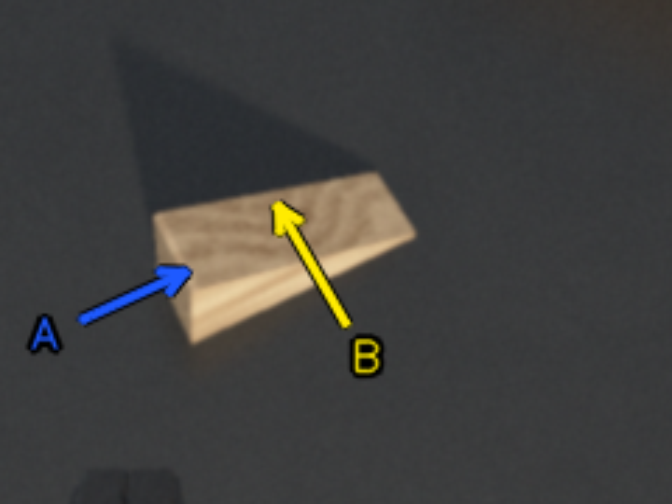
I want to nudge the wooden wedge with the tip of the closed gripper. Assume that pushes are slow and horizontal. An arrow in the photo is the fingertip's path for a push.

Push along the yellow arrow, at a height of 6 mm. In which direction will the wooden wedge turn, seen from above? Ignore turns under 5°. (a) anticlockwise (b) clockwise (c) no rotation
a
